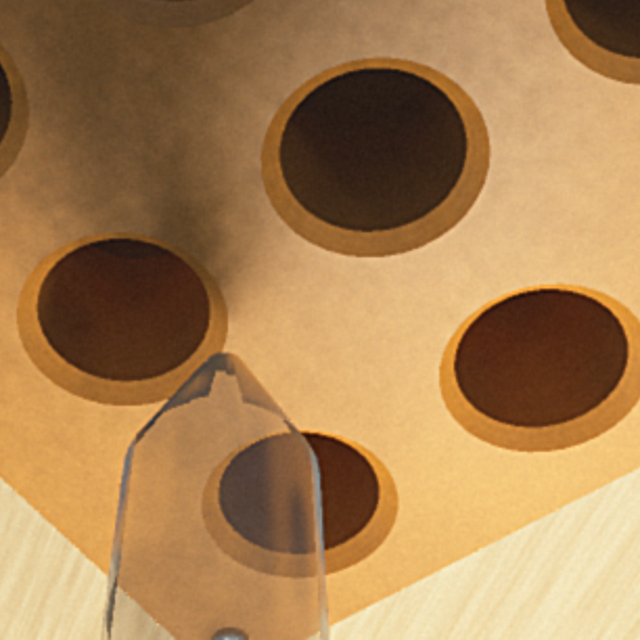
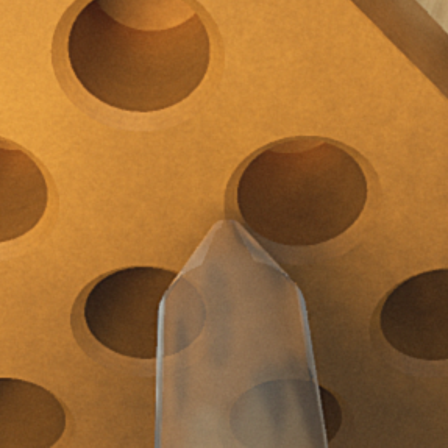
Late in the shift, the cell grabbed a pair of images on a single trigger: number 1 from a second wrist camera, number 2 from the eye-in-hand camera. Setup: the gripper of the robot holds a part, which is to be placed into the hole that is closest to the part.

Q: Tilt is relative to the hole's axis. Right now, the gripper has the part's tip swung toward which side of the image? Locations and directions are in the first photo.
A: Right
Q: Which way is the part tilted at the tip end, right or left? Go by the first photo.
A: Right
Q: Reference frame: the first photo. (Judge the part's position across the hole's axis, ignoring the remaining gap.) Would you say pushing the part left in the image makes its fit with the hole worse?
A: No
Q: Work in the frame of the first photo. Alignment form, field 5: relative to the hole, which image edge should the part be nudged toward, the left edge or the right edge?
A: Left edge
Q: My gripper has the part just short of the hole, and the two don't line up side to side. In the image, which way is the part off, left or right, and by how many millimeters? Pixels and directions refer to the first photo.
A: Right, 10.8 mm
